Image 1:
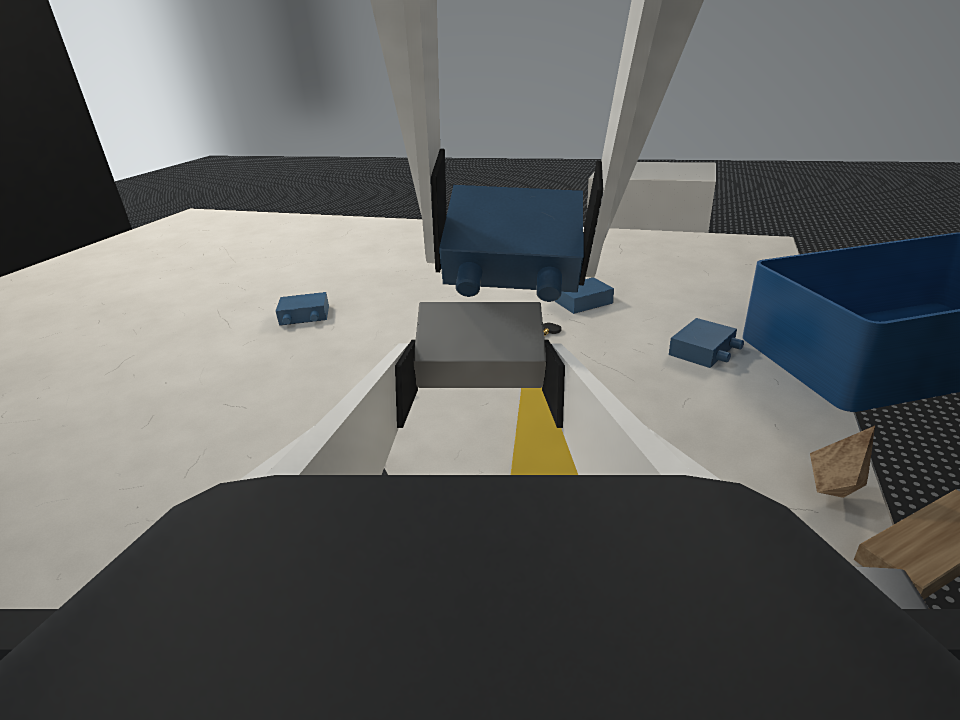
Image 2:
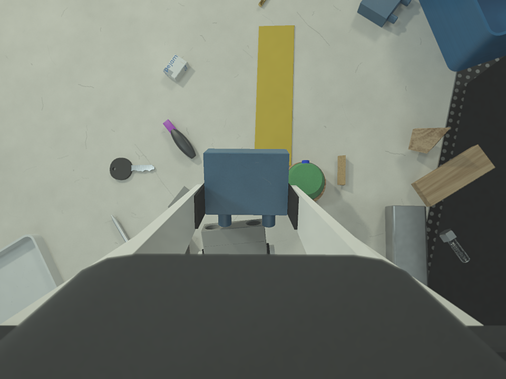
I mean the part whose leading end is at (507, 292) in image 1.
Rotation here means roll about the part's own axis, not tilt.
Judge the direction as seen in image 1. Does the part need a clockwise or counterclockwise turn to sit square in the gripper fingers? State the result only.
Clockwise
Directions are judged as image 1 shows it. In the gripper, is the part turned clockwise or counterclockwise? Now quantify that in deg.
2° counterclockwise
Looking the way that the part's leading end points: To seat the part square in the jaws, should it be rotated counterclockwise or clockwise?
Counterclockwise
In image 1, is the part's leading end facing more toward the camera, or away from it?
Toward
